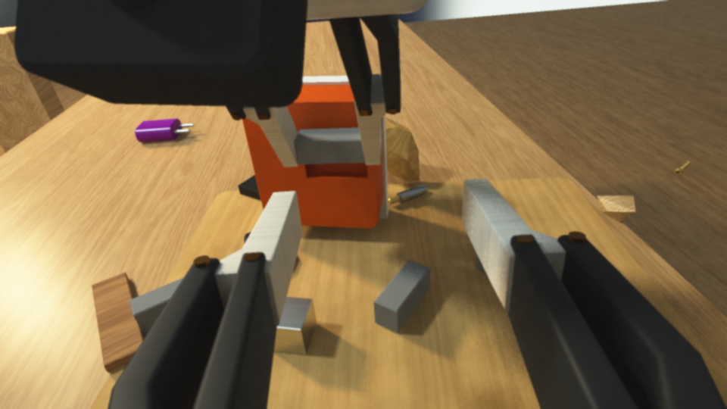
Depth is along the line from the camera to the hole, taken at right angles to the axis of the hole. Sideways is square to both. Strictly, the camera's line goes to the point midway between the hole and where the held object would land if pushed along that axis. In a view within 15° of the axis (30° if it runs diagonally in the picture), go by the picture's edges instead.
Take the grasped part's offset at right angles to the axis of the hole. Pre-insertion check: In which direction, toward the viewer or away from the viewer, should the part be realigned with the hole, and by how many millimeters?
Away from the viewer, 22.3 mm

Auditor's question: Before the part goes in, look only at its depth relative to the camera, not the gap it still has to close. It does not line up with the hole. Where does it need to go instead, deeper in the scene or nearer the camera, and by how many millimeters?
Deeper in the scene, 22.3 mm

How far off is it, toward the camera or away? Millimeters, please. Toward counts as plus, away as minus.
+22.3 mm

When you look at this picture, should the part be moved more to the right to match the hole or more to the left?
right

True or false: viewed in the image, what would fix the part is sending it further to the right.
True

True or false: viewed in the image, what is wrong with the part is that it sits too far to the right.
False

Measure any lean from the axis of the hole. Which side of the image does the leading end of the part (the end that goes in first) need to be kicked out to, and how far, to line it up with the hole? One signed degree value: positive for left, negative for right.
-3°
